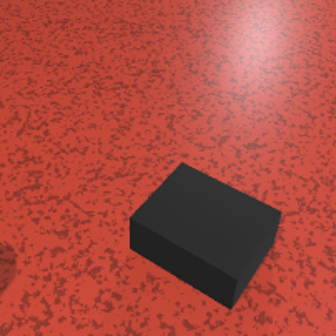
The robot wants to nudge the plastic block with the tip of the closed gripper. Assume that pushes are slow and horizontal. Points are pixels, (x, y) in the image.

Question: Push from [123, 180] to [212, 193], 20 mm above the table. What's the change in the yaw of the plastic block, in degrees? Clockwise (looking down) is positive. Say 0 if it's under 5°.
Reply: 22
